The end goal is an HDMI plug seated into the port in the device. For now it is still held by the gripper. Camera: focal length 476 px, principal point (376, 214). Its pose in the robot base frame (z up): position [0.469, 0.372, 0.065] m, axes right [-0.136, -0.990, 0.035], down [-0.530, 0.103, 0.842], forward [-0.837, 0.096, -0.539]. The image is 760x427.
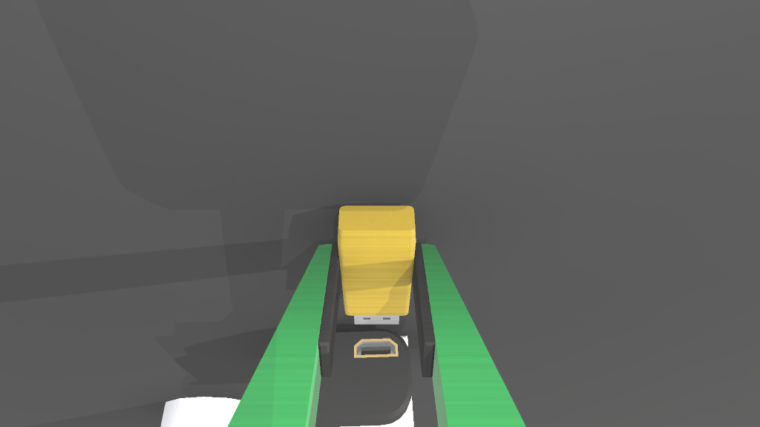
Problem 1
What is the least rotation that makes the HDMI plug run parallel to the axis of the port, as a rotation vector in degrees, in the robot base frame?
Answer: [-1, -7, 0]
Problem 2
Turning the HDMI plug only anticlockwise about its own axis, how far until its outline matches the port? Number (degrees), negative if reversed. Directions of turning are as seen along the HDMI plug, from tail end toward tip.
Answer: 2
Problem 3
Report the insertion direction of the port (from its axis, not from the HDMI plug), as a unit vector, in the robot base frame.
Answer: [-0.99, 0.15, 0.00]
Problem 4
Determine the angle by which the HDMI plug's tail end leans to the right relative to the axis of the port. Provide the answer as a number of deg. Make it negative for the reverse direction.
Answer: -1
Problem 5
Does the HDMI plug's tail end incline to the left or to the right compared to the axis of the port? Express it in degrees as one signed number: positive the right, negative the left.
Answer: -1
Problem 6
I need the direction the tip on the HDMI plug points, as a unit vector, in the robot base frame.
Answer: [-0.98, 0.14, 0.12]
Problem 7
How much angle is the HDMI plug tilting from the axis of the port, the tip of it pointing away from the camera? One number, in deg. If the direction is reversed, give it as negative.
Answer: -7
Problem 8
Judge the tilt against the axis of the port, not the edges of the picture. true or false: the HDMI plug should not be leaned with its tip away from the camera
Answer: false
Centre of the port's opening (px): (375, 347)
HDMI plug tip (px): (376, 318)
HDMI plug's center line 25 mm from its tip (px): (376, 276)
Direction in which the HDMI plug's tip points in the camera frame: [0.00, 0.64, 0.77]
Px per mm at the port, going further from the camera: 2.6
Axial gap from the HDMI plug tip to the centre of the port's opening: 31.2 mm
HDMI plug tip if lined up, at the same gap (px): (376, 318)
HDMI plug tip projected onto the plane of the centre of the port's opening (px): (375, 347)
